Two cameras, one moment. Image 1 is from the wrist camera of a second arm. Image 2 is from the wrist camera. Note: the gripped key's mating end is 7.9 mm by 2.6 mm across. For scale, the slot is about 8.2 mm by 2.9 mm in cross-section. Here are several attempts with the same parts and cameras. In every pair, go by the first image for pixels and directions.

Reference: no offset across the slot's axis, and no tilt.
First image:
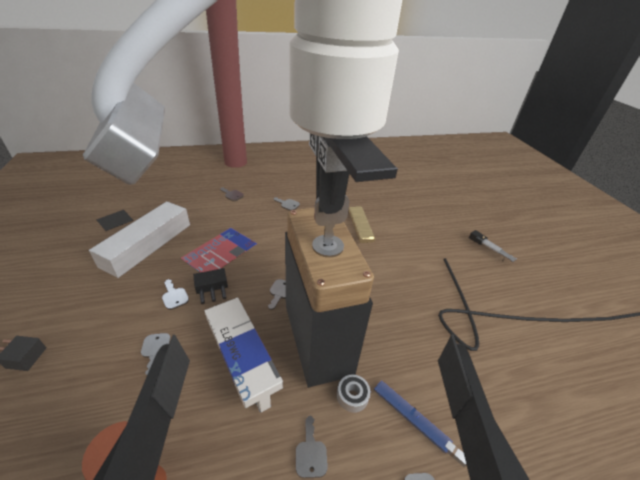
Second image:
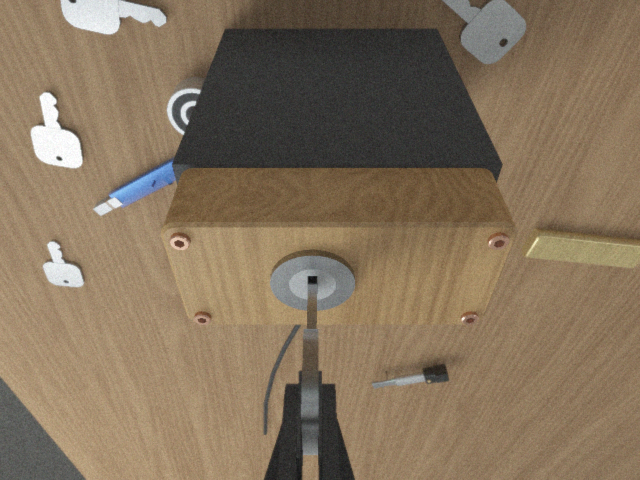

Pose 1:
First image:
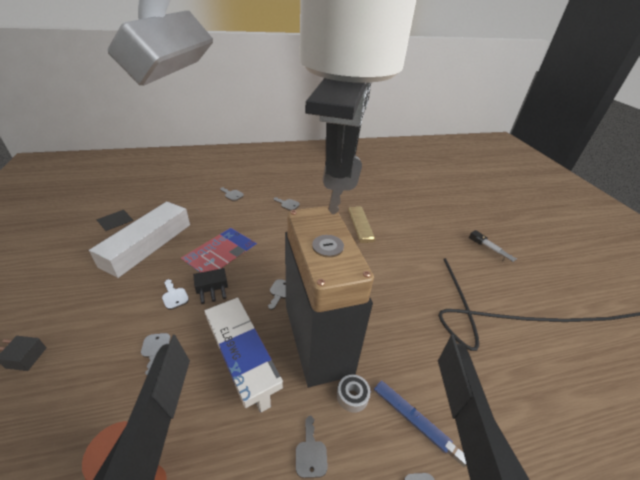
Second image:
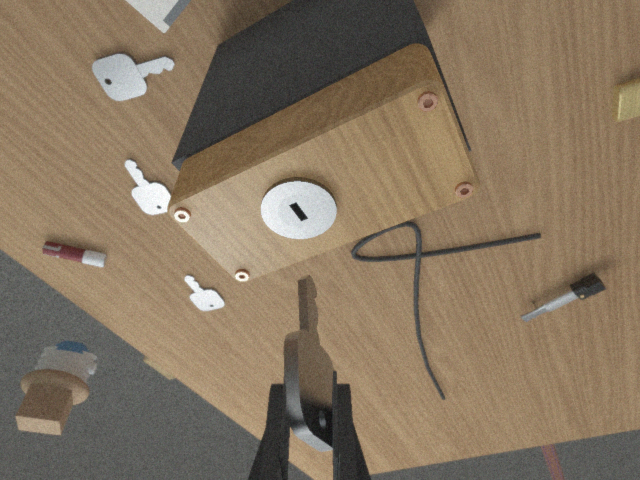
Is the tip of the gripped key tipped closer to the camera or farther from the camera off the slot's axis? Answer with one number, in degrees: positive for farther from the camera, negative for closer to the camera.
-3
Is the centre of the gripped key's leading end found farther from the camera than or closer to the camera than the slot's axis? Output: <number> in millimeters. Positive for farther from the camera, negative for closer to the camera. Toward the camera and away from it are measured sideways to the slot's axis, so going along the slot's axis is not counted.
+3.2
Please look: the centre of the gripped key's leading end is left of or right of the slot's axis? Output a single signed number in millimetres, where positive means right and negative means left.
+1.2
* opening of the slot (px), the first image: (328, 244)

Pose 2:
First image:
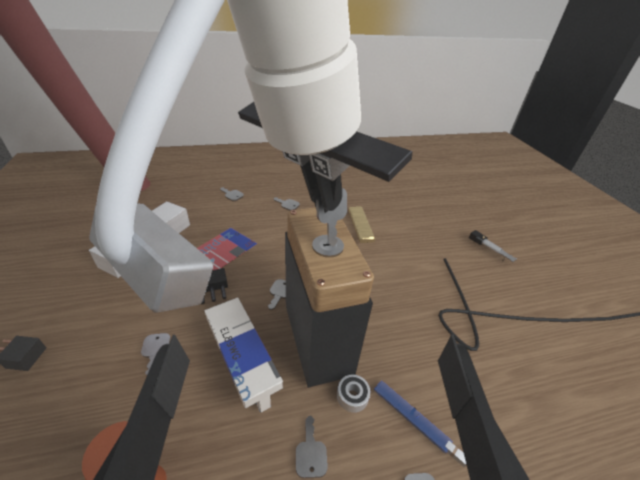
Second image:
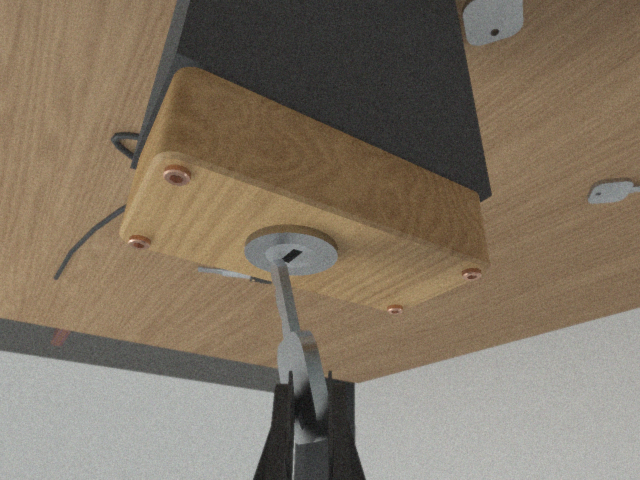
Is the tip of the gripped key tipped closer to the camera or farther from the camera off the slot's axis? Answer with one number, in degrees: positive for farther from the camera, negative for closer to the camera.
-14
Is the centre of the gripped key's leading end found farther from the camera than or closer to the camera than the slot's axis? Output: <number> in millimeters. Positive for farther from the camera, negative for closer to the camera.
-1.6
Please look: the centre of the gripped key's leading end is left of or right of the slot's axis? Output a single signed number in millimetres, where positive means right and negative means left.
+3.6
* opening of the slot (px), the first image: (328, 244)

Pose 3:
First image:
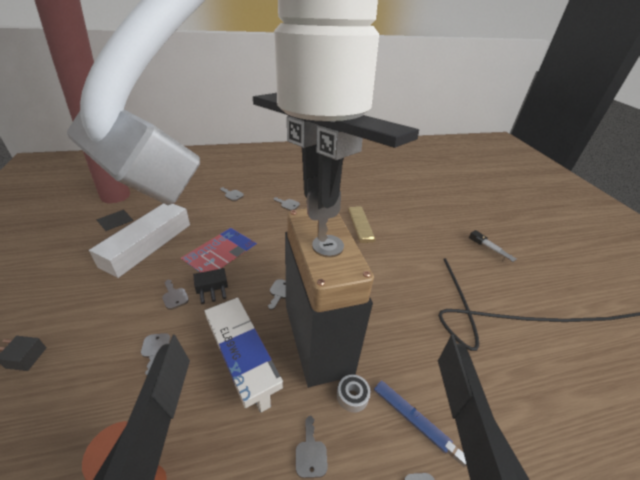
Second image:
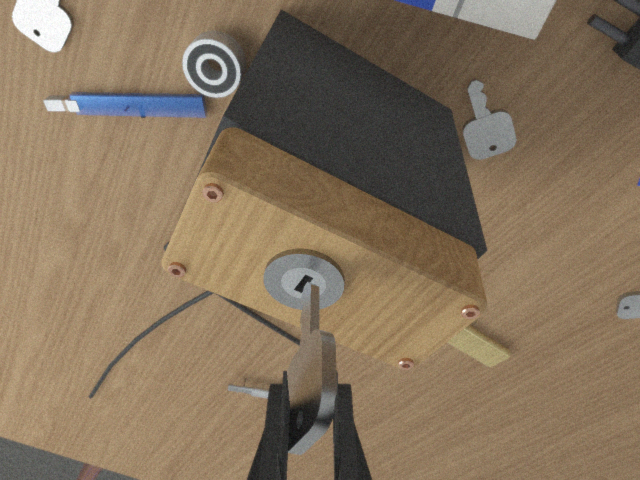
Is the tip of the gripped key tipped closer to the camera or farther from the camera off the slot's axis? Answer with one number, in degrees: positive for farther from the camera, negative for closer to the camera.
-6
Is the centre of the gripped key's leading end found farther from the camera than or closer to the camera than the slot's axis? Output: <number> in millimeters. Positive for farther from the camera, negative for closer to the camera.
-1.4
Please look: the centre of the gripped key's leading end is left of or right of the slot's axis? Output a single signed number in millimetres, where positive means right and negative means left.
-4.6
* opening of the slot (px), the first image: (328, 244)

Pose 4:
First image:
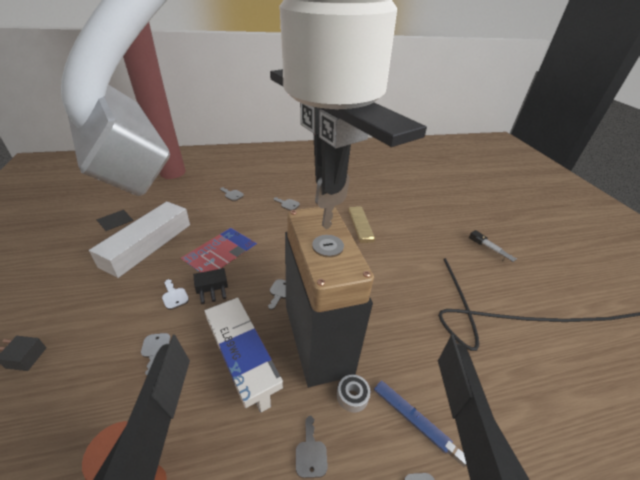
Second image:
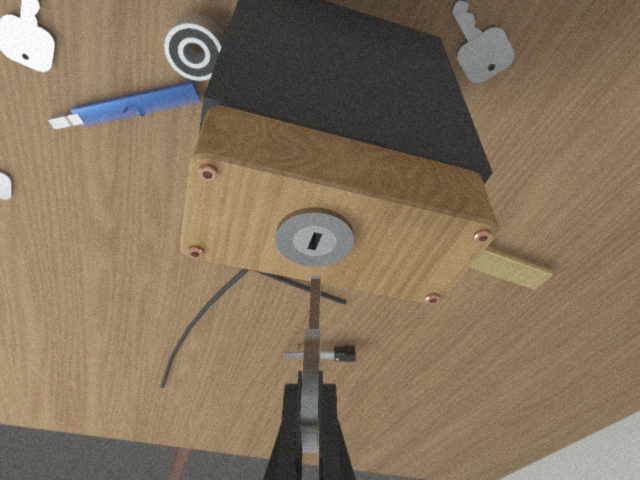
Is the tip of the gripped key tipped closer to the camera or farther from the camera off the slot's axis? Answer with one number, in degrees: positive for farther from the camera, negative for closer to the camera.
-1
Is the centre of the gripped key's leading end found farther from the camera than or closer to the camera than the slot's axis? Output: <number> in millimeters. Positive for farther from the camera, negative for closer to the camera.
-0.9
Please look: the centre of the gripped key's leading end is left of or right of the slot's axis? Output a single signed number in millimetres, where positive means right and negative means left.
-2.5
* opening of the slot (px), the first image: (328, 244)

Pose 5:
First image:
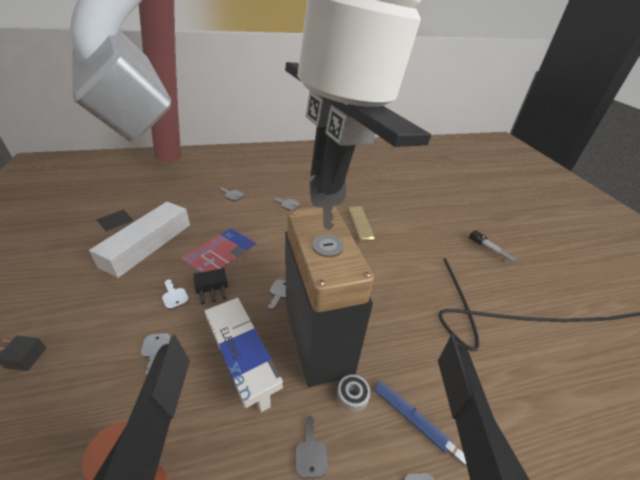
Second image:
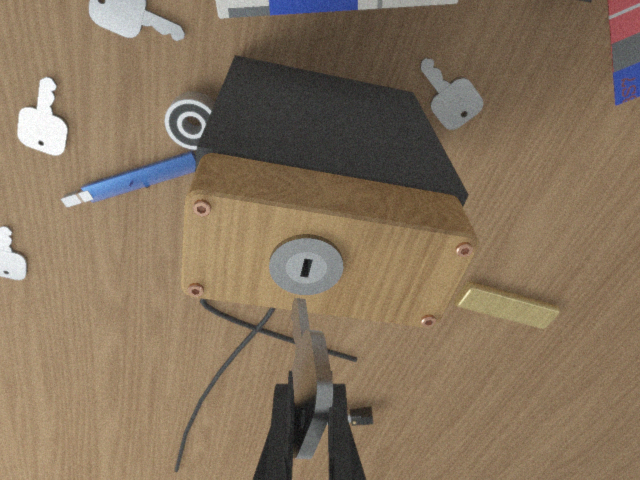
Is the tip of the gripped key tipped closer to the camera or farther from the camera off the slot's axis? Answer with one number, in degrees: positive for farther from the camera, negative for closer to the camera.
-2
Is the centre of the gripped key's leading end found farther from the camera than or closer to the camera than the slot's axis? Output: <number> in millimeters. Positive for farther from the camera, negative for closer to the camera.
-3.7
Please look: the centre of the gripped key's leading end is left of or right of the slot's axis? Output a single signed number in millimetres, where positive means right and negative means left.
-0.7
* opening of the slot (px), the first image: (328, 244)
